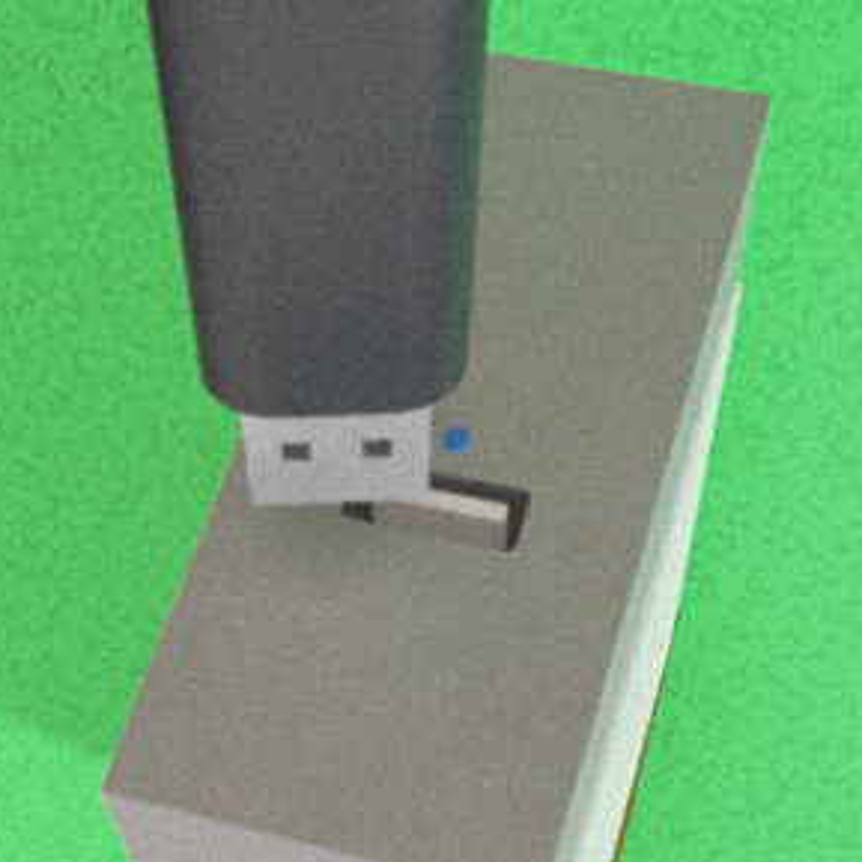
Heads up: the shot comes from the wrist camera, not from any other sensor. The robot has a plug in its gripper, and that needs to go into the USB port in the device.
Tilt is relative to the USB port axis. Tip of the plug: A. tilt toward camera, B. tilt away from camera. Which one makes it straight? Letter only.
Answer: B
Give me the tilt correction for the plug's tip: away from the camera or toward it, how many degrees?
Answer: Away from the camera, 2°
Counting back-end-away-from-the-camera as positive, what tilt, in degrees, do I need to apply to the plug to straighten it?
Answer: -2 degrees
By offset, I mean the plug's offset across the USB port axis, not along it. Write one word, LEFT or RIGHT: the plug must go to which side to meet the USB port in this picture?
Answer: RIGHT
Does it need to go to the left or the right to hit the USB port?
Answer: right
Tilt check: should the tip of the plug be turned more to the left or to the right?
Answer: right
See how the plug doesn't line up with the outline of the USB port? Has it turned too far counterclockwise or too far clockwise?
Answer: counterclockwise
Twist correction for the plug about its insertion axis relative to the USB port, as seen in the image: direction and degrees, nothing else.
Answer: clockwise 19°
